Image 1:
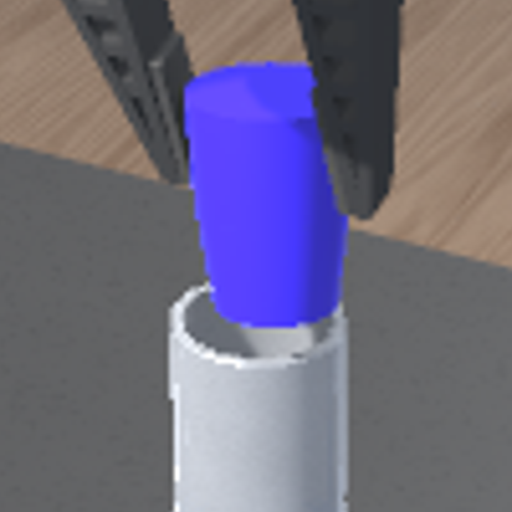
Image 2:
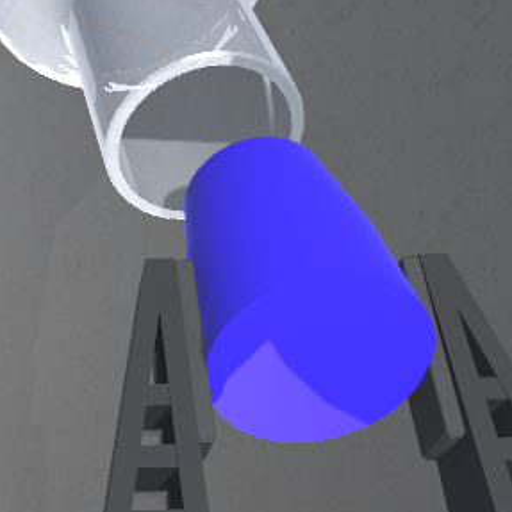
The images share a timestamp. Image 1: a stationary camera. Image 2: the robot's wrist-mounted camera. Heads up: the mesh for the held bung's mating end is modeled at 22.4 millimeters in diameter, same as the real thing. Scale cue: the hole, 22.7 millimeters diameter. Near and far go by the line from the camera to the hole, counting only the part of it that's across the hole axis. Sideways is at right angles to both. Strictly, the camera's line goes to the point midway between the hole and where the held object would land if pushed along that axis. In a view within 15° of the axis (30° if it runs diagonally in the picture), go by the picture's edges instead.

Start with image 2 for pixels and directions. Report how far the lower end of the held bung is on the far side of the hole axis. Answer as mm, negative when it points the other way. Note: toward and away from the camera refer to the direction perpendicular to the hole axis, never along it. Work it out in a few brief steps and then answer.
Image 2: leading end at [255, 198], hole at [204, 142]
Image 1: leading end at [276, 302], hole at [258, 318]
Let g be the gap along the axis, d the offset away from image 2's camera, and s the offset to the right in image 2
s ≈ 2.9 mm
In image 2 it looks 9.2 mm out along the axis: 0.63 g + 0.78 d - 0.01 s = 9.2
In image 1 it looks 2.3 mm out along the axis: 0.87 g - 0.5 d - 0.02 s = 2.3
Solving: g = 6.5 mm, d = 6.6 mm
So: +6.6

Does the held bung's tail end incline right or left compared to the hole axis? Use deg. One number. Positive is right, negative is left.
-2

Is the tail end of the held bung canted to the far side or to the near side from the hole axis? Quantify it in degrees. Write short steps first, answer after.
If it were straight, the held bung would be seen about 43° from end-on
It's seen about 36° from end-on
Its tail end leans 43 - 36 = 7° to the near side, so its leading end points to the far side
So: near side, 7 degrees
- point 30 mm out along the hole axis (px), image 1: [256, 130]
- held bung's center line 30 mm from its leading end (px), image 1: [269, 99]
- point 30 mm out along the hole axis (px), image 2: [272, 303]
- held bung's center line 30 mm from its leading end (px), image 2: [315, 356]
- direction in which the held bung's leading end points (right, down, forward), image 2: [-0.02, -0.63, 0.78]
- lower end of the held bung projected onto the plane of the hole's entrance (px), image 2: [241, 168]
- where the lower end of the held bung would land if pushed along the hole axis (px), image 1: [276, 341]

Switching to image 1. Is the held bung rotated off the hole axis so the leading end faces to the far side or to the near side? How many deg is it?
near side, 7 degrees

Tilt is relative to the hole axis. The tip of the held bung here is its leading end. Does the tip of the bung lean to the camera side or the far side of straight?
It leans to the camera side, by 7°.
